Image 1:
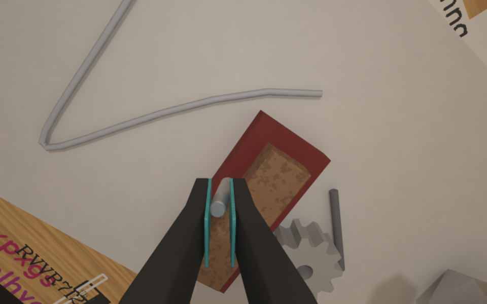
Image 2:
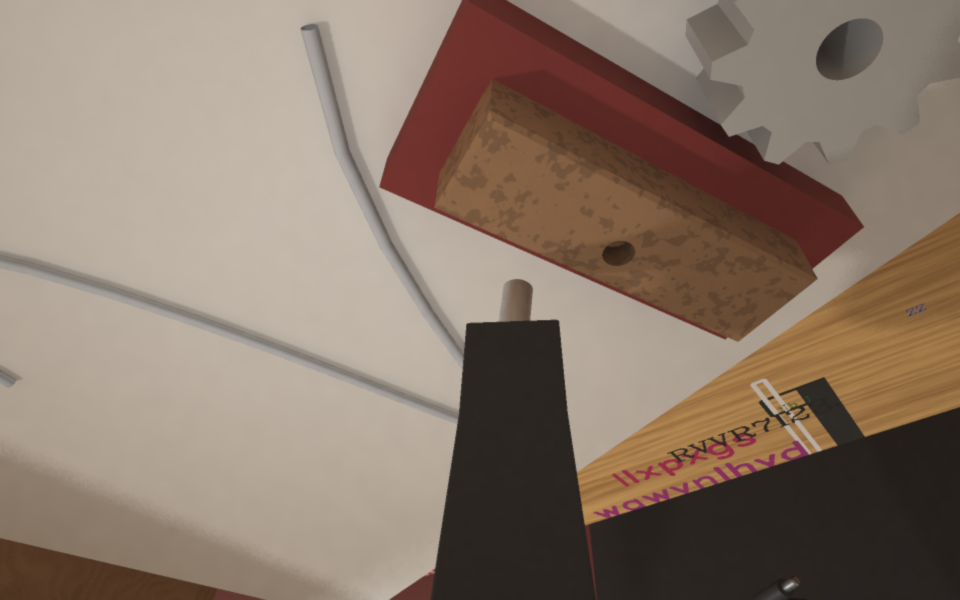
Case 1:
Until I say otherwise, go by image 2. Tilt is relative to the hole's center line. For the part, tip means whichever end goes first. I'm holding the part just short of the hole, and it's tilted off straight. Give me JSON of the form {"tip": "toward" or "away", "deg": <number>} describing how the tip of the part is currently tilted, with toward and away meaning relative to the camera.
{"tip": "toward", "deg": 8}
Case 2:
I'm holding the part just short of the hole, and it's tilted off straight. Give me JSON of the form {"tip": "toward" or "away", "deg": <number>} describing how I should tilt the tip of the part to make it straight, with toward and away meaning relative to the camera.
{"tip": "away", "deg": 8}
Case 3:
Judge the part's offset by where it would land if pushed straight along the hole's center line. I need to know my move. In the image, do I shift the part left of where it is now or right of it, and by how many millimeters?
Right of it, 25.2 mm
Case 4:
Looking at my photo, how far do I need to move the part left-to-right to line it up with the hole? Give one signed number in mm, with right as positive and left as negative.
+25.2 mm
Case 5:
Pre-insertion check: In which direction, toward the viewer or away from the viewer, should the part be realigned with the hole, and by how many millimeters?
Toward the viewer, 5.4 mm
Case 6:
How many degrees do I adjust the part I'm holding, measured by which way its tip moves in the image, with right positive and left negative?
-7°
